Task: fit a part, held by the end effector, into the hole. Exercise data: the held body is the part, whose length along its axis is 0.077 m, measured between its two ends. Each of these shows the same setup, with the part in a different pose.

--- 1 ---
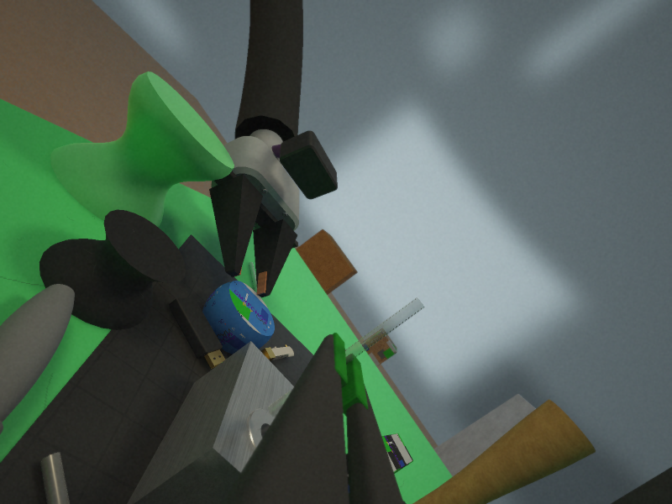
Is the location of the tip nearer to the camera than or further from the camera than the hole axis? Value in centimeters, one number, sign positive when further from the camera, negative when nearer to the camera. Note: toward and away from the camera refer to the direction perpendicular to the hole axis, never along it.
-0.6
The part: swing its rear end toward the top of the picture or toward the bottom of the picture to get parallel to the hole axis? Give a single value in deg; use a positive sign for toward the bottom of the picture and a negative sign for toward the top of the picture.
1
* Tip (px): [271, 411]

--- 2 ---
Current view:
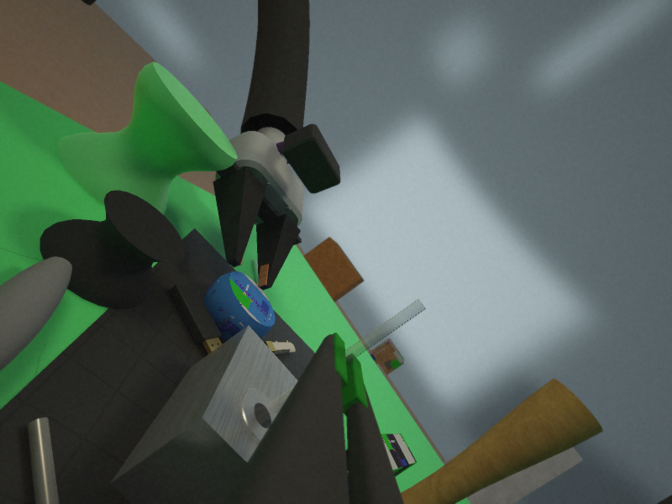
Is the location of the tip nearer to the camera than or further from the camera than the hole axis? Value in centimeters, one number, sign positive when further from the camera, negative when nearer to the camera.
0.0
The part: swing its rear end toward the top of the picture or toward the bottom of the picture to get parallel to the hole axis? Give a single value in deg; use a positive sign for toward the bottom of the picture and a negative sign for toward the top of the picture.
0
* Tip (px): [270, 409]

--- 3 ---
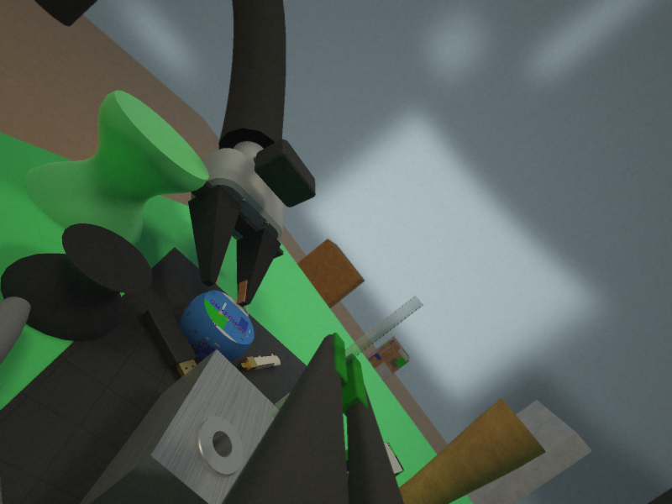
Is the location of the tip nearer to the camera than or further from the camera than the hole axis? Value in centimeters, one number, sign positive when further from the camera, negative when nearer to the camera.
0.1
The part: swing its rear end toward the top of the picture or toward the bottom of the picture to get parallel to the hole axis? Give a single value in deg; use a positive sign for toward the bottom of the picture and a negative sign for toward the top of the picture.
0
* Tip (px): [273, 412]
